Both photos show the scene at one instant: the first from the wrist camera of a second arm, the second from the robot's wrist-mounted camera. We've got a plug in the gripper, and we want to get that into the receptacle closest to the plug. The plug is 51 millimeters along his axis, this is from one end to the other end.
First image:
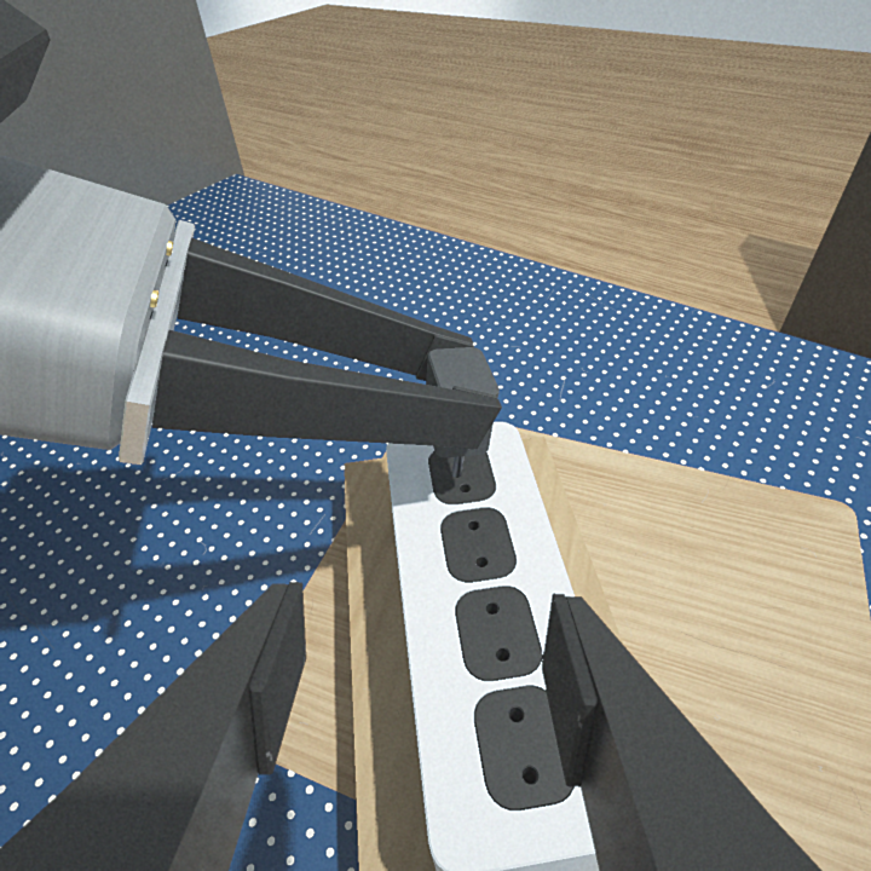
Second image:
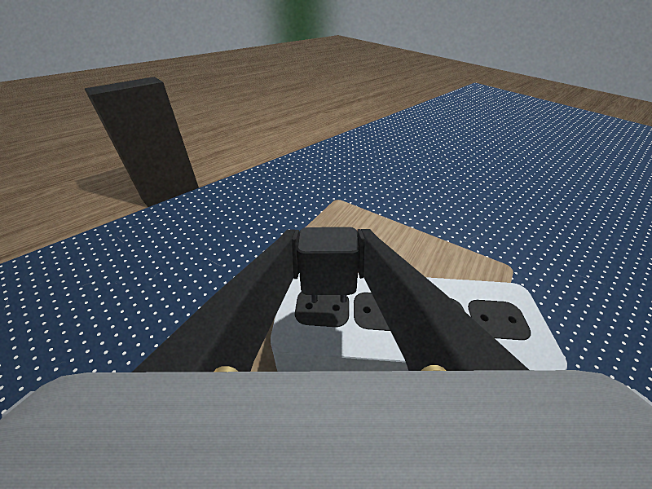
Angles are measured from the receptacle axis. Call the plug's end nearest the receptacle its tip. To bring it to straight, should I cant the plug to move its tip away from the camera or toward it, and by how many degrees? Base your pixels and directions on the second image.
Tip away from the camera, 7°
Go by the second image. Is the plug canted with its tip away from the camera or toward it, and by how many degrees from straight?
Tip toward the camera, 7°
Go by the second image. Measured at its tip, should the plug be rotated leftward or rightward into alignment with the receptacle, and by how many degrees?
Leftward, 2°
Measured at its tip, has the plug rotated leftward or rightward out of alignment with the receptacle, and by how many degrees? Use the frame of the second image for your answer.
Rightward, 2°
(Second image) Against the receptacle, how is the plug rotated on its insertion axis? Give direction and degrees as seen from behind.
Anticlockwise 4°
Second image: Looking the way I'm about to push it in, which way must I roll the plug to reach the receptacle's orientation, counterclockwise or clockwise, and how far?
Clockwise, 4°.
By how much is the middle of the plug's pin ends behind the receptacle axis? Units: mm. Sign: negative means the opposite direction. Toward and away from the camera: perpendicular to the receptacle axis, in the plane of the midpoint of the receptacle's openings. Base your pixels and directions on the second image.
-5.1
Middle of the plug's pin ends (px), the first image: [452, 460]
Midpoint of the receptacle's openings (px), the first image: [461, 472]
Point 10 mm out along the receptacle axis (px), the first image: [461, 459]
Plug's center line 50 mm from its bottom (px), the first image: [462, 371]
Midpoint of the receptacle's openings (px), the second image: [322, 306]
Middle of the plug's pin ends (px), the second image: [328, 300]
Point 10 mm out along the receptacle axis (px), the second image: [322, 298]
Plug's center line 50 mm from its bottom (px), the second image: [328, 239]
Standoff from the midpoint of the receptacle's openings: 15.0 mm
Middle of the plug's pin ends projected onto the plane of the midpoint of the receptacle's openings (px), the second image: [328, 313]
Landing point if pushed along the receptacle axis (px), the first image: [452, 481]
